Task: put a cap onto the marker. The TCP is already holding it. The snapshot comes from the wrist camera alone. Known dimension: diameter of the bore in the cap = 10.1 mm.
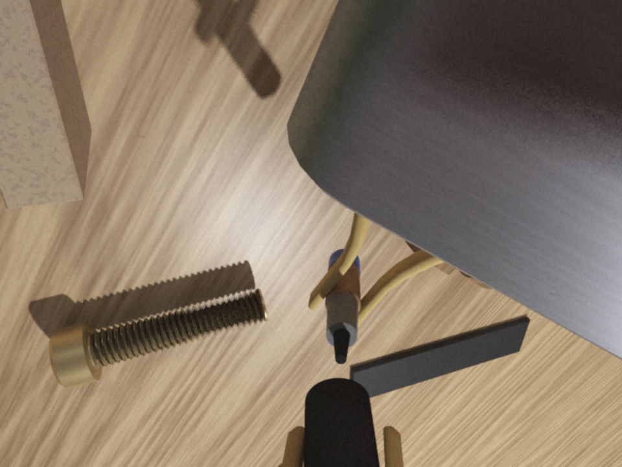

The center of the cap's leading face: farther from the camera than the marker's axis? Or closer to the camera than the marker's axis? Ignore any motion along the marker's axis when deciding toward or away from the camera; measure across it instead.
closer
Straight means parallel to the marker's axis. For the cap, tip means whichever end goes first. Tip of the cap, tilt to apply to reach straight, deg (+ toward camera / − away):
-4°
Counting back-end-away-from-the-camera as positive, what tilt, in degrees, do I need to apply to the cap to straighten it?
-4 degrees
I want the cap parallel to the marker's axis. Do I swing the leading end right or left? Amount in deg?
5 degrees right
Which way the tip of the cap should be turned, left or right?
It should be turned to the right.
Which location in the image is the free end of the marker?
(340, 359)
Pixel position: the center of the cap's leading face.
(337, 401)
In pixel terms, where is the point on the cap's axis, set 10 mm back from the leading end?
(340, 443)
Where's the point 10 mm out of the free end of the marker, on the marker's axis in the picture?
(339, 389)
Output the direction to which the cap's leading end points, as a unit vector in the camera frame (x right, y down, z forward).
[0.00, -0.44, 0.90]
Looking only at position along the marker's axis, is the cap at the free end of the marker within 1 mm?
no
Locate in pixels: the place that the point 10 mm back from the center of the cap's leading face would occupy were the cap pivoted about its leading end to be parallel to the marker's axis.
(335, 440)
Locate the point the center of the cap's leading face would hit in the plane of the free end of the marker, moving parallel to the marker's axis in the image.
(339, 353)
